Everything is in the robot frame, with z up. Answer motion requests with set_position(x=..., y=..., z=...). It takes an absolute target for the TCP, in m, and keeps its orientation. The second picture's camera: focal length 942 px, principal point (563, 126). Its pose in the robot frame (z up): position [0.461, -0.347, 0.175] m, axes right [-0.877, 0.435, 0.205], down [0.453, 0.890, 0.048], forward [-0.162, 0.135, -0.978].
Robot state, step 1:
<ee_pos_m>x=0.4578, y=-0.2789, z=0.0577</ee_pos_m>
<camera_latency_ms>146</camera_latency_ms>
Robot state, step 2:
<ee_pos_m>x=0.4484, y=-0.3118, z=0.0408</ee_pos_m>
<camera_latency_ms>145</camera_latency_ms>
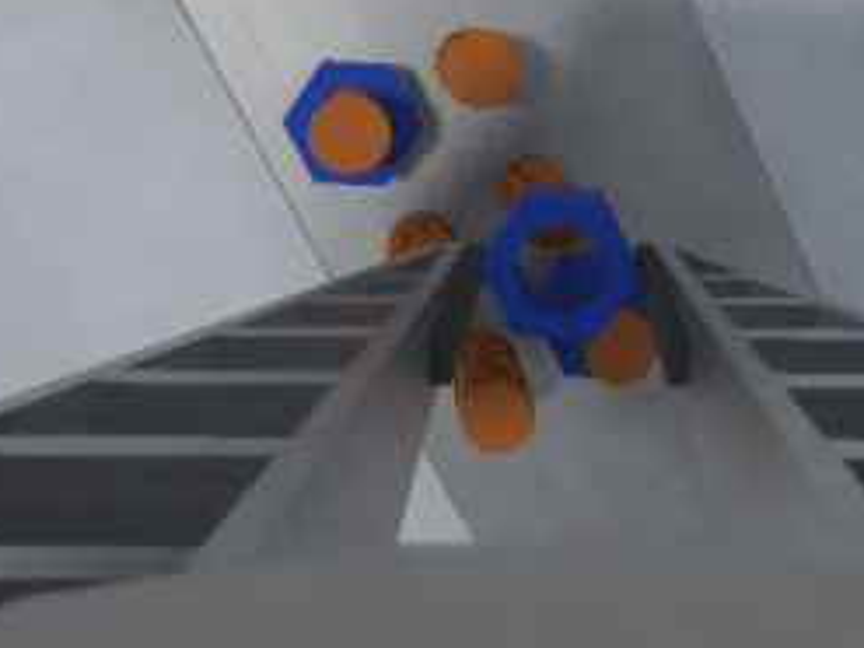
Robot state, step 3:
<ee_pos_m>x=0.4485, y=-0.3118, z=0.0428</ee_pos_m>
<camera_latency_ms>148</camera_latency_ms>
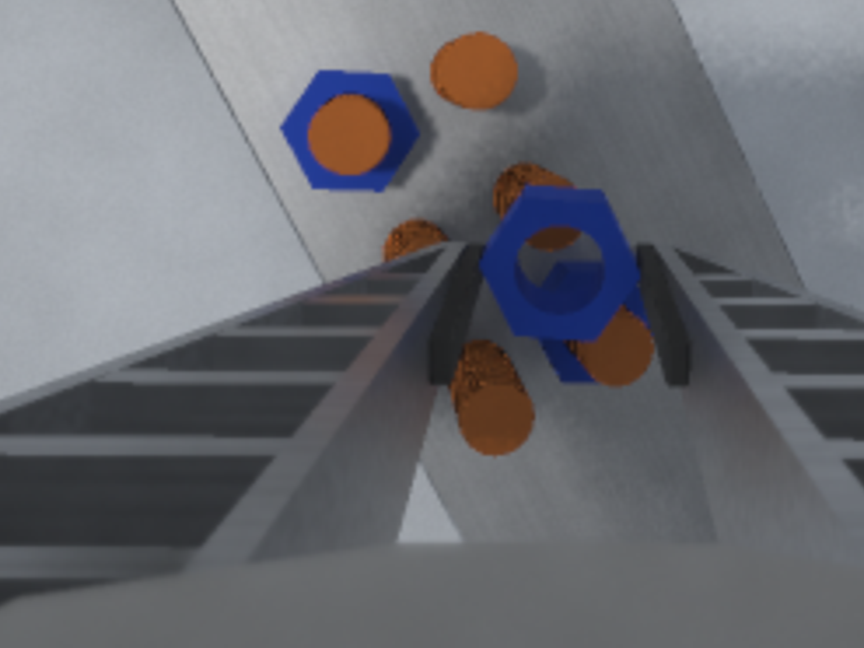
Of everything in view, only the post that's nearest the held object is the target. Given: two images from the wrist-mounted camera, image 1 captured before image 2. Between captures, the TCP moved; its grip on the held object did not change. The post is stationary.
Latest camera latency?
148 ms
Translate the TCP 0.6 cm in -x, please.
set_position(x=0.4425, y=-0.3118, z=0.0428)
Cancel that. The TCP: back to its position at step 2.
set_position(x=0.4484, y=-0.3118, z=0.0408)
